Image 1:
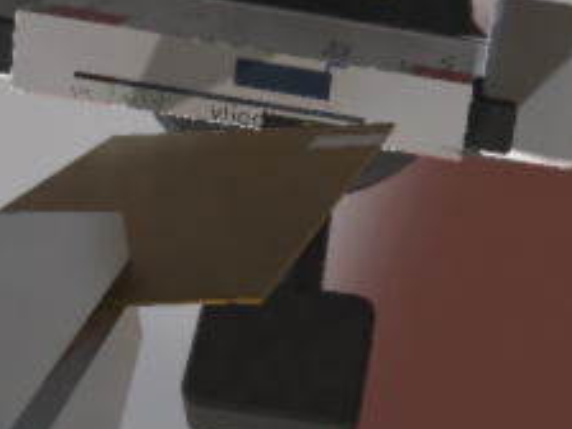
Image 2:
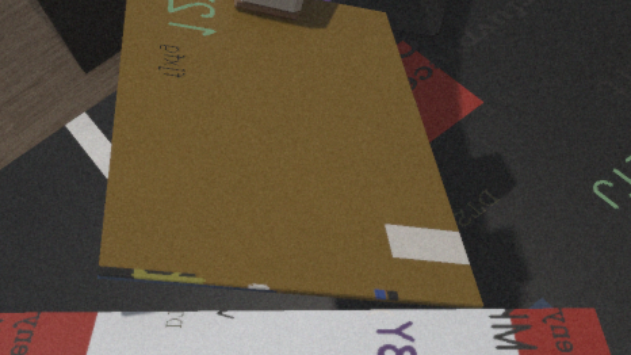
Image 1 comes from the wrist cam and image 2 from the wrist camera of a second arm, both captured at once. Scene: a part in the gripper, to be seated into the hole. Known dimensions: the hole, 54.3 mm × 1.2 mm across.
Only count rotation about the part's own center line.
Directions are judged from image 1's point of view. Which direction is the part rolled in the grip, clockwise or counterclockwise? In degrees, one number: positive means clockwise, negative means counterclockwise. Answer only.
1

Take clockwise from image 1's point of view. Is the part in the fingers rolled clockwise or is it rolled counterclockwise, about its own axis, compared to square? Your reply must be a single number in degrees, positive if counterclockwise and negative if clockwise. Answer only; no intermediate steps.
-1
